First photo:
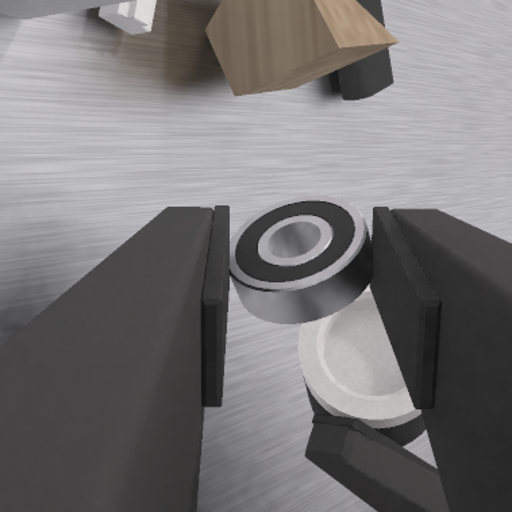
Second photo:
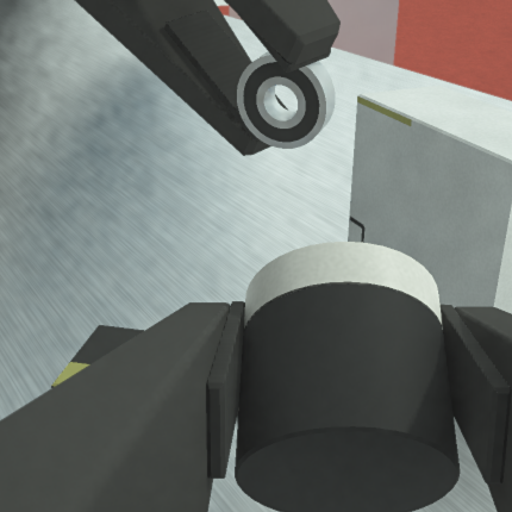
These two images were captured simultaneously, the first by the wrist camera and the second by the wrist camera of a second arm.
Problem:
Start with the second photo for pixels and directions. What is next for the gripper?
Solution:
Tilt the grasped ball bearing's tail end 20 deg to the left and 20 deg toward the viewer, pivoting on its leading end. Shift the grasped ball bearing 11.0 mm to the right and 6.5 mm toward the viewer. Then slide it straight in.
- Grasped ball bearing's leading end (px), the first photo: x=305, y=272
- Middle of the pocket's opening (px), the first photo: x=373, y=344
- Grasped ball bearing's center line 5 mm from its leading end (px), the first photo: x=296, y=246
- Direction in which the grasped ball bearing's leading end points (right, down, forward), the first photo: [0.30, 0.78, 0.55]
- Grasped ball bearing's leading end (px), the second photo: x=280, y=103
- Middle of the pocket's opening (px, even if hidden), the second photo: x=341, y=304
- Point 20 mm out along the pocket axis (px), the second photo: x=338, y=210
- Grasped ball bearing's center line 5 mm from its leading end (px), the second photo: x=289, y=95
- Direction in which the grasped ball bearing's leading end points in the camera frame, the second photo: [-0.36, 0.52, -0.78]
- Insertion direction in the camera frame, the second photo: [-0.02, 0.80, -0.59]
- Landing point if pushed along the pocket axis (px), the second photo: x=272, y=327
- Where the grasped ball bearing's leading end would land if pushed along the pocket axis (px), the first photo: x=324, y=385
